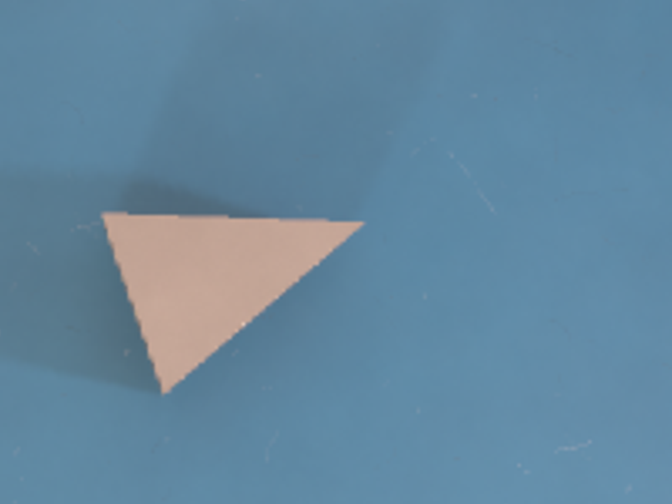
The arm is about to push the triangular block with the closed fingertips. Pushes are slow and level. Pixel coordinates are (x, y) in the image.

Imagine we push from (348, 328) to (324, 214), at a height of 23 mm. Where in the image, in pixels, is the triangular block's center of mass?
(207, 282)

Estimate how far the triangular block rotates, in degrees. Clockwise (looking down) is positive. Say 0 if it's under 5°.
-21
